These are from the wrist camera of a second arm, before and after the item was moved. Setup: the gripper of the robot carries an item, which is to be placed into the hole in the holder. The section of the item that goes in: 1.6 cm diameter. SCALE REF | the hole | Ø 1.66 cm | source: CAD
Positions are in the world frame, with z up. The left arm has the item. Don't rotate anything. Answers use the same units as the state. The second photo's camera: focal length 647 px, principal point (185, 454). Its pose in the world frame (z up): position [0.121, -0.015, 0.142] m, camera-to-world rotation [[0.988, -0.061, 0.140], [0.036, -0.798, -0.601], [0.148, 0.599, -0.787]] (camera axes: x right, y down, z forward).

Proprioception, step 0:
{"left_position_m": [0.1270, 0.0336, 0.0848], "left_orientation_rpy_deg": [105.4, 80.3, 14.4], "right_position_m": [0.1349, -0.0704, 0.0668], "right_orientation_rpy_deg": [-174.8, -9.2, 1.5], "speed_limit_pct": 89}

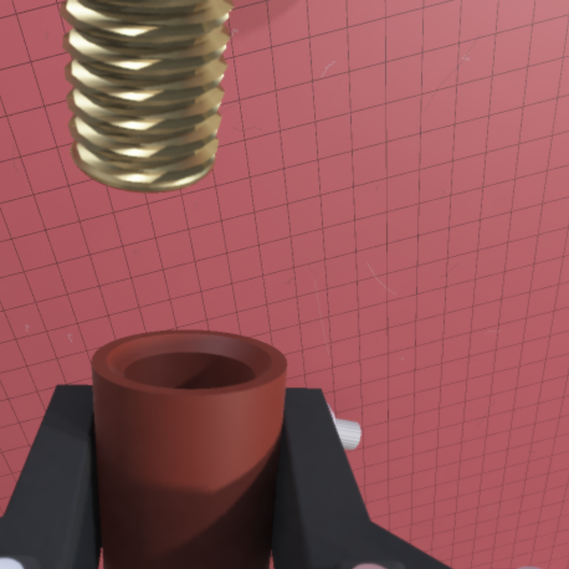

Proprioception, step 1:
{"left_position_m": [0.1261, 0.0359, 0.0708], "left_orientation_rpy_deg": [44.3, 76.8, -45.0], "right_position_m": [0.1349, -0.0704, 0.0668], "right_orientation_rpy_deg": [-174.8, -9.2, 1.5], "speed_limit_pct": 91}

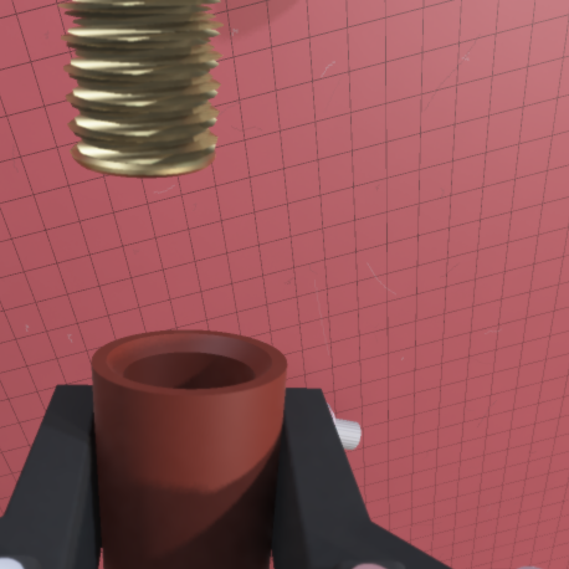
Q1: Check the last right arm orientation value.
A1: [-174.8, -9.2, 1.5]
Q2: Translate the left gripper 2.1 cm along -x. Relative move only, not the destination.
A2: [-0.0210, 0.0000, 0.0000]
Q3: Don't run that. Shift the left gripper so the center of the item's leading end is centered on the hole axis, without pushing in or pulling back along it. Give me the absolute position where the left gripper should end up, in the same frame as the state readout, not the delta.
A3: [0.1313, 0.0360, 0.0712]
